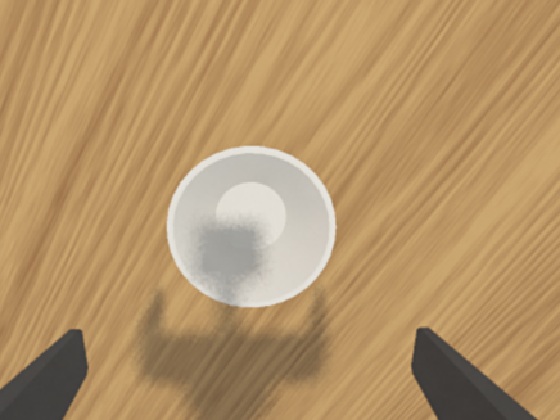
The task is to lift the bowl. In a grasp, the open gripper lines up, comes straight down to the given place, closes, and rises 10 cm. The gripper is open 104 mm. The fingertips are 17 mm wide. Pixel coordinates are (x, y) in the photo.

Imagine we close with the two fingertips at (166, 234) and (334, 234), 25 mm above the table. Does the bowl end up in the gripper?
Yes.
